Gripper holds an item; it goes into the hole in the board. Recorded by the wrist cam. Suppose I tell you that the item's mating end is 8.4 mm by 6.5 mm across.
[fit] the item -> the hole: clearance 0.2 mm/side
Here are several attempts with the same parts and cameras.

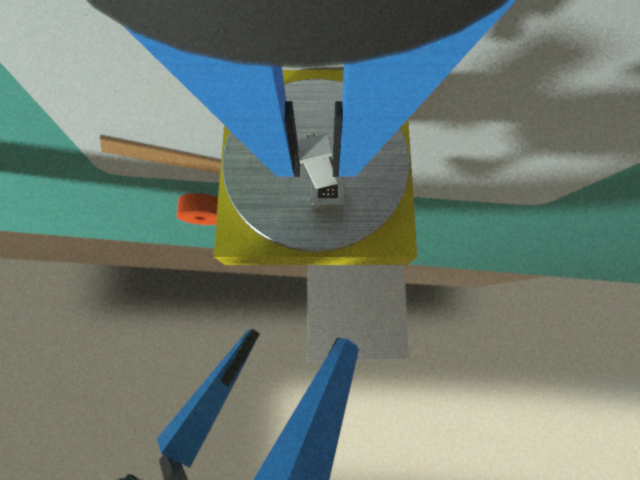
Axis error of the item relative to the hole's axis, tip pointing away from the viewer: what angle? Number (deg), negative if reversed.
-0.6
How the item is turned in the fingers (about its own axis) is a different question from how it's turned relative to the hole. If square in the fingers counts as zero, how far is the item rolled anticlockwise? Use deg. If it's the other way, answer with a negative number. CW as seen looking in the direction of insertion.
11.2
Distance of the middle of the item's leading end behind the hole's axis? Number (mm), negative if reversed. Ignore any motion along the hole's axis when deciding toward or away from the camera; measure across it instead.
-5
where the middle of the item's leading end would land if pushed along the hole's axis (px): (325, 200)
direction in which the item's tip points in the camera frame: [0.16, 0.27, 0.95]

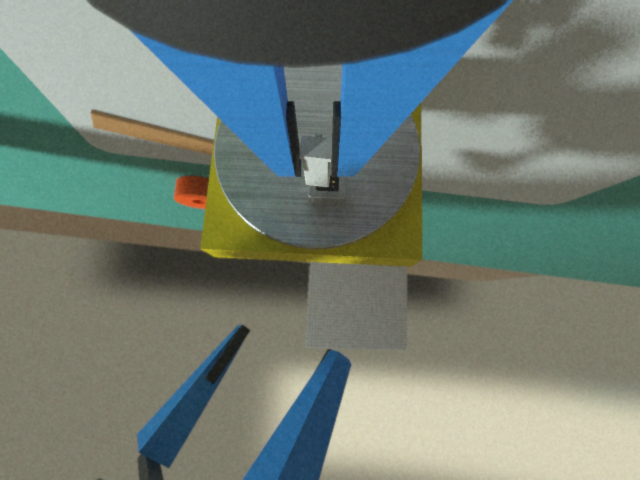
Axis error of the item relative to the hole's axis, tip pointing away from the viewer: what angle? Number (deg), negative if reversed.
-1.7
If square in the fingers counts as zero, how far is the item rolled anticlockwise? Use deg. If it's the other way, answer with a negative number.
-6.9
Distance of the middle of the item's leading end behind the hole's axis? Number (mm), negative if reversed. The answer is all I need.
-1
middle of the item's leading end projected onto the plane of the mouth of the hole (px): (318, 185)
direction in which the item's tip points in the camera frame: [0.01, 0.25, 0.97]

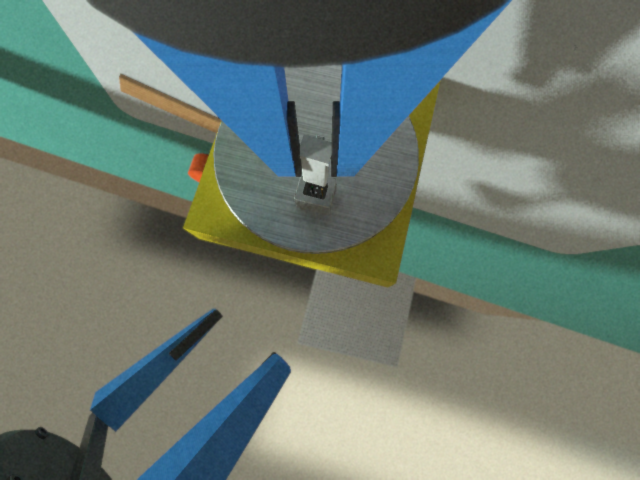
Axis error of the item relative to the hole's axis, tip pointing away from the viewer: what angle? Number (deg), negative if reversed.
2.0
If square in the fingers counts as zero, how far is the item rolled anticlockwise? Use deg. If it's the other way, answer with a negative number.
-16.7
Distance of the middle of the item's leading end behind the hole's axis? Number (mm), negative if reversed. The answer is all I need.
2
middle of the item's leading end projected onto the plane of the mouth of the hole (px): (316, 184)
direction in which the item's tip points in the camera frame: [-0.02, 0.19, 0.98]

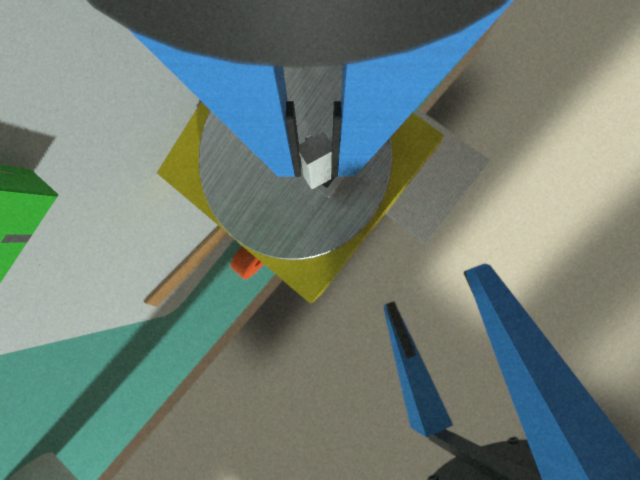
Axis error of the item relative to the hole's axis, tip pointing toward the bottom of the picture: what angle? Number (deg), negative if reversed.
16.6
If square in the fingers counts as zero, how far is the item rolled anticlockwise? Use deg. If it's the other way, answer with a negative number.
30.5
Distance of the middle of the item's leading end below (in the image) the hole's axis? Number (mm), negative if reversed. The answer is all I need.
2
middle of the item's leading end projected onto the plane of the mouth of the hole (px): (324, 179)
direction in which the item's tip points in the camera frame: [0.00, 0.22, 0.97]

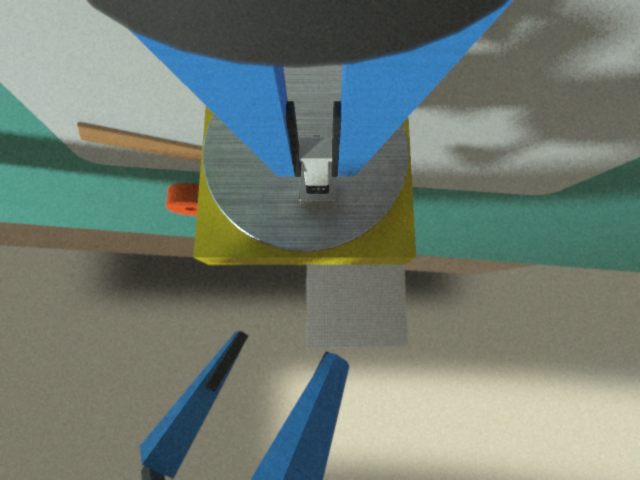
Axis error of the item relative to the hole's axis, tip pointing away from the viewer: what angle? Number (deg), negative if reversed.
0.0
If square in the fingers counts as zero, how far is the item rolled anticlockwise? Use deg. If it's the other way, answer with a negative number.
0.0
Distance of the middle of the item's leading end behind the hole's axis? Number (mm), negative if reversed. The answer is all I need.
0
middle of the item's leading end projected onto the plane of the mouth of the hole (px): (317, 185)
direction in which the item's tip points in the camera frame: [0.00, 0.22, 0.97]

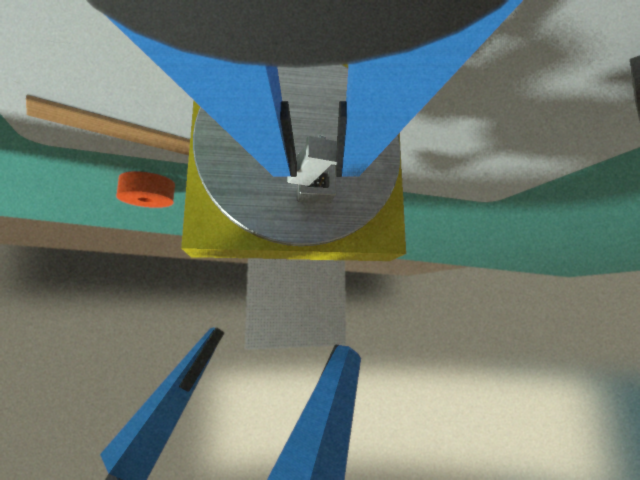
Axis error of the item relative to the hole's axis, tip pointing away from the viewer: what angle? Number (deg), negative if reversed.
-3.9
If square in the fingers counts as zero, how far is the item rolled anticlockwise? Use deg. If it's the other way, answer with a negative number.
0.0
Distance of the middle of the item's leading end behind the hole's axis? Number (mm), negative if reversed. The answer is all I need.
-4
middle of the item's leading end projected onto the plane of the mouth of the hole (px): (296, 183)
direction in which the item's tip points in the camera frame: [-0.39, 0.21, 0.90]

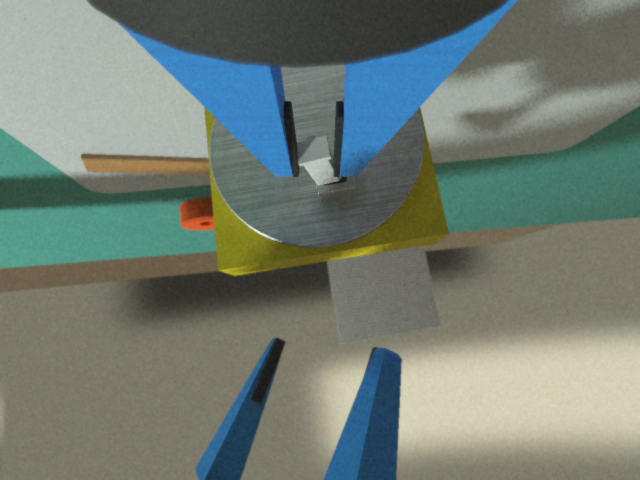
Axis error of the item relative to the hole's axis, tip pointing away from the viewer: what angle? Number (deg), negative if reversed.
0.7
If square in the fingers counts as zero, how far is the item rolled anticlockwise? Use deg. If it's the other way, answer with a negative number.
9.6
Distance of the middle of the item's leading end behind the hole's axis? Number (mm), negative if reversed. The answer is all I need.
0
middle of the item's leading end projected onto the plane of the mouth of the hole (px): (327, 176)
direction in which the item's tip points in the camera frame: [0.20, 0.17, 0.96]
